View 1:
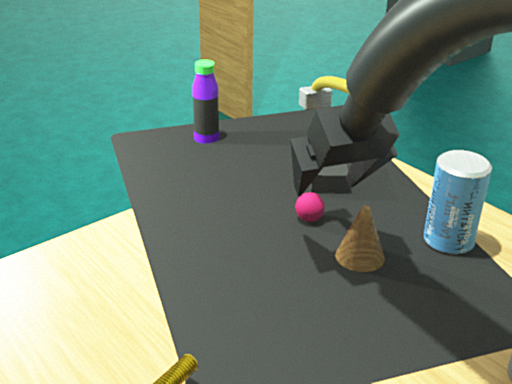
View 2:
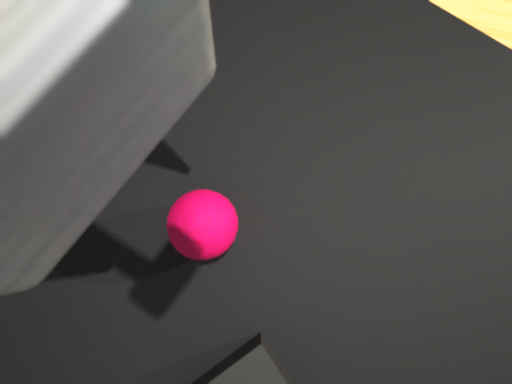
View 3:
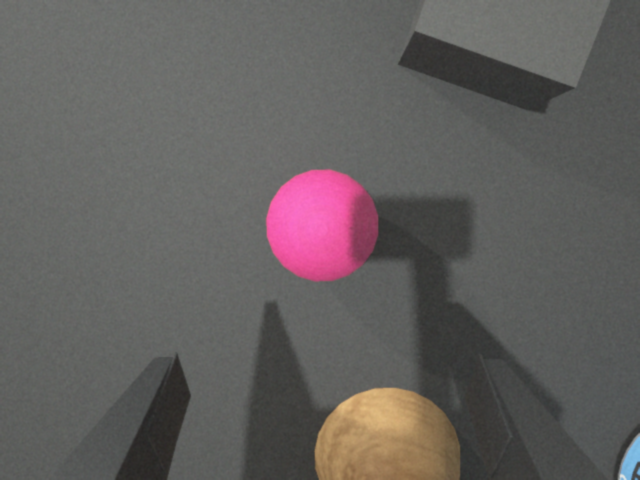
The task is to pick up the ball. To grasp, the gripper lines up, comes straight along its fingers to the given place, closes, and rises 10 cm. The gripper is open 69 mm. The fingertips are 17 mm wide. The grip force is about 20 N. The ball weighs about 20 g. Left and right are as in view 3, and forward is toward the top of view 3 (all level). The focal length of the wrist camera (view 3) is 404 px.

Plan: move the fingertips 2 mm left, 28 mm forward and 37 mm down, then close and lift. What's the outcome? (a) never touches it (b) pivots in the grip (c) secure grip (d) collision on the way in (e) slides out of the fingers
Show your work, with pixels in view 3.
Open fingertips: (216, 243) and (428, 243)
Their height above the table: 34 mm
Way in: clear.
The fingers overlap it by 5 mm from their tips.
They meet a corner or a slope.
That's too steep for friction to hold.
Answer: e
